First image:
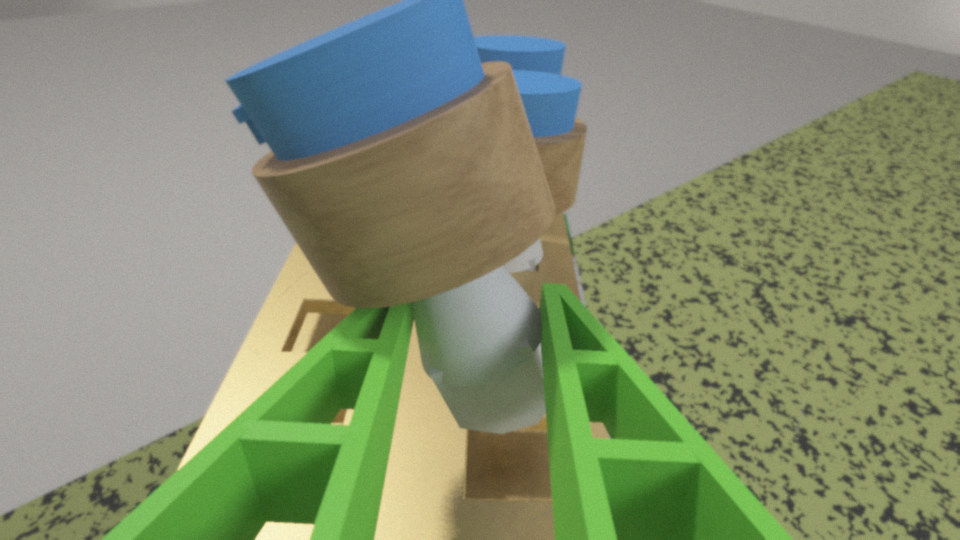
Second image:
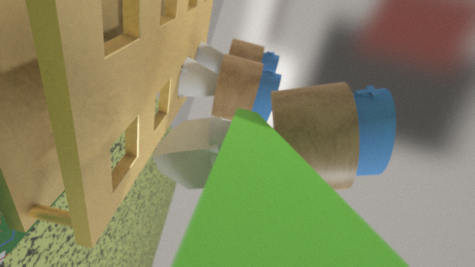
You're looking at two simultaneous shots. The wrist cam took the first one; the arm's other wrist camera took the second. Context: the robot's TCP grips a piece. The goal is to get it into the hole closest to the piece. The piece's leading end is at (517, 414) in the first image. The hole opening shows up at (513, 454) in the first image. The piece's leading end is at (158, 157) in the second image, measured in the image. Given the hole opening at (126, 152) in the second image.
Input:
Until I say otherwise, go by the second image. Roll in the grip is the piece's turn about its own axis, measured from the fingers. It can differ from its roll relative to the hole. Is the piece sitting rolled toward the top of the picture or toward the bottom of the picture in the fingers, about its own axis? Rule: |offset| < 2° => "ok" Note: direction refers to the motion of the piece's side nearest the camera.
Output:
Down
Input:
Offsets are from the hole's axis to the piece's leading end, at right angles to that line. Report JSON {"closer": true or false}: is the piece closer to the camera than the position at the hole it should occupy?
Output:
{"closer": false}
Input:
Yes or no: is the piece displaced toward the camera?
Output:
No
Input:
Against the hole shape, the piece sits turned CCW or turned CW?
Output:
CCW
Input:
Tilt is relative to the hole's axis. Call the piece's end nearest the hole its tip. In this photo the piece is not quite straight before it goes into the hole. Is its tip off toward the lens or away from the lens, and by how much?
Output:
Away from the lens, 12°
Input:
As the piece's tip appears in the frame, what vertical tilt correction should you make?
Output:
Tip tilted up
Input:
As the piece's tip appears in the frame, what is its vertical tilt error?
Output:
Tip tilted down
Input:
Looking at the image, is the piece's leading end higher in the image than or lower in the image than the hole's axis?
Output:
Higher
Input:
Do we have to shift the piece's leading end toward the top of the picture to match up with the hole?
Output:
No
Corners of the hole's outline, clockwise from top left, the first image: (468, 413), (555, 416), (565, 500), (464, 497)
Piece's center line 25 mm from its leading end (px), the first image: (480, 334)
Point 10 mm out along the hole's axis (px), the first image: (516, 428)
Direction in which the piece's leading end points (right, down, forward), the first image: [0.34, 0.79, 0.51]
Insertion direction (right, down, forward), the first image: [-0.03, 0.79, 0.61]
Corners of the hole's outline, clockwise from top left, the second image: (138, 115), (138, 156), (113, 192), (110, 147)
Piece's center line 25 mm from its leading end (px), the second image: (219, 150)
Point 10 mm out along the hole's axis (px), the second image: (151, 158)
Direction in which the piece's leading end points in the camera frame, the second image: [-0.99, 0.11, 0.11]
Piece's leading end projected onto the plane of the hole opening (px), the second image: (128, 149)
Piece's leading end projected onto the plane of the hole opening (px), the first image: (513, 446)
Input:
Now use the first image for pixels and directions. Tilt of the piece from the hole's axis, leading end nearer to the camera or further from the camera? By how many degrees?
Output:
1° nearer
